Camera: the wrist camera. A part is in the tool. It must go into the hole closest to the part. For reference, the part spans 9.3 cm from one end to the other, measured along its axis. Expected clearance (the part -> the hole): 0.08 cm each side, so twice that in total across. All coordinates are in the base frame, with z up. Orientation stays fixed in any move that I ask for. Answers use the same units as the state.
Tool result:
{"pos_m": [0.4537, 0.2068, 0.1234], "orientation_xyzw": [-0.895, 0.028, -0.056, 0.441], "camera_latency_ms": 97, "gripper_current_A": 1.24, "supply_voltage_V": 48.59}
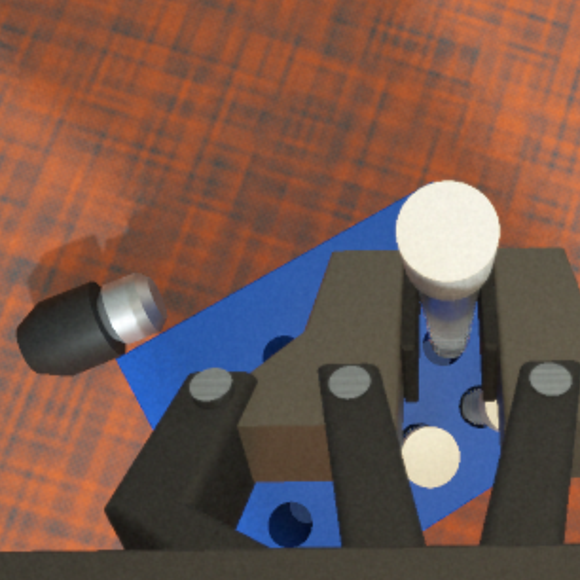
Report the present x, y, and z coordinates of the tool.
[0.4537, 0.2068, 0.1234]
